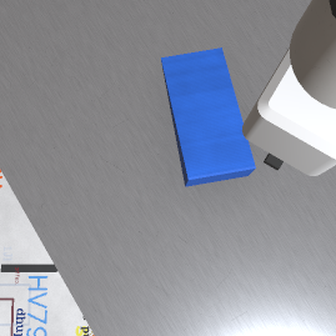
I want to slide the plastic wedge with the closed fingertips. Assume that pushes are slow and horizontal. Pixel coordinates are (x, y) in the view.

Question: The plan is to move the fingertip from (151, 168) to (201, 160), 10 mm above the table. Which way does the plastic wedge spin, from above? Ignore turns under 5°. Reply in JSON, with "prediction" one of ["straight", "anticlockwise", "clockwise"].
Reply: {"prediction": "anticlockwise"}
